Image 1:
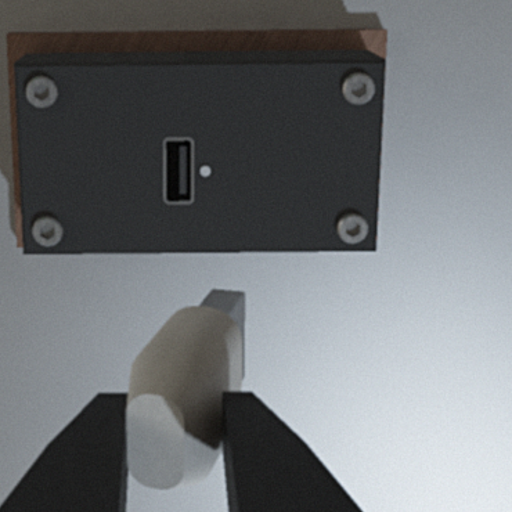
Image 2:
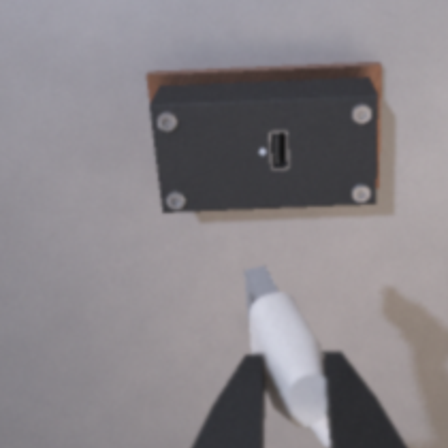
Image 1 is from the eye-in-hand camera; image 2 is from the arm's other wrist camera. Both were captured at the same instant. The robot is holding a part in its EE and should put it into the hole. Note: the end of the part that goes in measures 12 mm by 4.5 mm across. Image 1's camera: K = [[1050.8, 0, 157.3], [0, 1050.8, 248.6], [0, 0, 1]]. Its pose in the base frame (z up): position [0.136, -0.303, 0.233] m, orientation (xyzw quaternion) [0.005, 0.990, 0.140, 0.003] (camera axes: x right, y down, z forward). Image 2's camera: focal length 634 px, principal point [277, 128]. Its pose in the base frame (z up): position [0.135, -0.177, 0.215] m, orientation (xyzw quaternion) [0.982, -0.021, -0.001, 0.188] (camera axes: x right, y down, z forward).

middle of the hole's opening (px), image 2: [279, 150]
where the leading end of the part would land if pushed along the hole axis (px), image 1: [204, 191]
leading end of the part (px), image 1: [228, 333]
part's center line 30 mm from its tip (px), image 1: [158, 437]
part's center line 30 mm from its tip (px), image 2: [305, 395]
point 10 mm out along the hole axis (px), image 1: [179, 181]
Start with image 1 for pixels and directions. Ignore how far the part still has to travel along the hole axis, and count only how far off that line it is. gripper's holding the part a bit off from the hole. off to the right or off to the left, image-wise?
to the right
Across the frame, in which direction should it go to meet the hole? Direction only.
left
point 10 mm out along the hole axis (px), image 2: [279, 163]
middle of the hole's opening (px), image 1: [178, 171]
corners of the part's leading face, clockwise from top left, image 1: [211, 287], [246, 290], [245, 378], [211, 374]
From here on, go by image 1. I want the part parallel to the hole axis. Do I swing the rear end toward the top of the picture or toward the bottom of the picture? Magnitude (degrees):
up, 1°
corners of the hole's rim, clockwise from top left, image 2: [270, 133], [286, 132], [287, 167], [272, 168]
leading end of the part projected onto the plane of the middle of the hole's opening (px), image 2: [262, 139]
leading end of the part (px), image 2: [256, 292]
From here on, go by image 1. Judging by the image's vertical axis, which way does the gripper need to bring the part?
Up
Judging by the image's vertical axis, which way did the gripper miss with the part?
Down
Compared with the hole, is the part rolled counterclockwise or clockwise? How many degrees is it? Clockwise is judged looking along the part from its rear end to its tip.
0°
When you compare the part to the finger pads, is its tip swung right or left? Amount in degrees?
right, 17°
